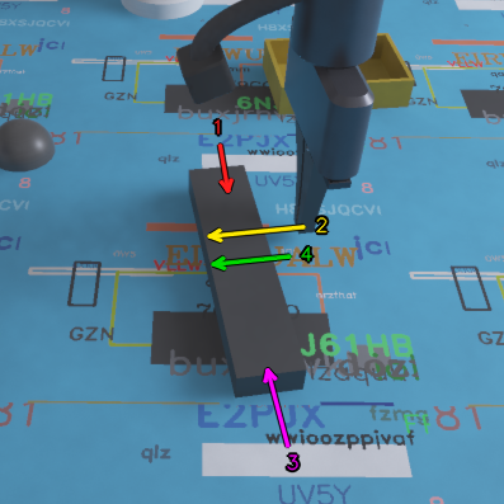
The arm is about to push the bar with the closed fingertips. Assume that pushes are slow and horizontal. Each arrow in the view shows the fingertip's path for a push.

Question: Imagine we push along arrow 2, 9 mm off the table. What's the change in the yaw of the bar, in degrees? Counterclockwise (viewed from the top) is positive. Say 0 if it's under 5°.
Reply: 23
